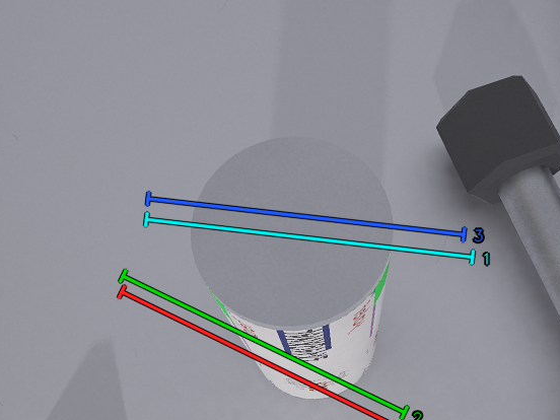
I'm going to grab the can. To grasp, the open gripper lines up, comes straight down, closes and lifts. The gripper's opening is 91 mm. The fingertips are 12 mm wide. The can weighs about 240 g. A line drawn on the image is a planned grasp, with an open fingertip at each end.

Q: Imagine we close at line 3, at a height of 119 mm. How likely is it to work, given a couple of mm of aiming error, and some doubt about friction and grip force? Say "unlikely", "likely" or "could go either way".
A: likely
